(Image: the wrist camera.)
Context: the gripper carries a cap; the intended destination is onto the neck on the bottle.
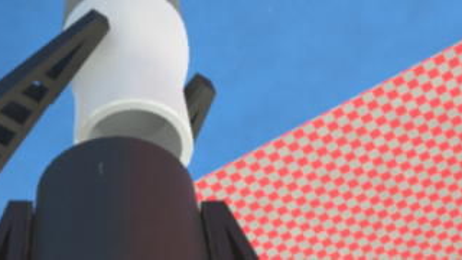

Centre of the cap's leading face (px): (115, 198)
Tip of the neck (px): (133, 149)
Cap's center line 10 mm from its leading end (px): (118, 249)
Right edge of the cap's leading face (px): (195, 194)
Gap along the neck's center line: 10.1 mm
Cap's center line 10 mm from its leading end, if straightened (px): (118, 249)
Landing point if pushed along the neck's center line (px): (113, 155)
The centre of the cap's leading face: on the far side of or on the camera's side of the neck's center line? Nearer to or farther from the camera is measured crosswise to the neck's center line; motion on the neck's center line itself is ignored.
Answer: Far side
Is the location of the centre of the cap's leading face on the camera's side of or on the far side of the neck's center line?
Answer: Far side
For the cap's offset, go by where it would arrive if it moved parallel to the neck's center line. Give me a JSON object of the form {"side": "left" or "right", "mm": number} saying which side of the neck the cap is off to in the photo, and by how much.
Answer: {"side": "left", "mm": 3.8}
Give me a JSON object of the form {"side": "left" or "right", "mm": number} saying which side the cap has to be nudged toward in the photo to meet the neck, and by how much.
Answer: {"side": "right", "mm": 3.8}
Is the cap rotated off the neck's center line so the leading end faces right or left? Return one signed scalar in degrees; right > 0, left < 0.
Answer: 0
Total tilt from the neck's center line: 0 degrees
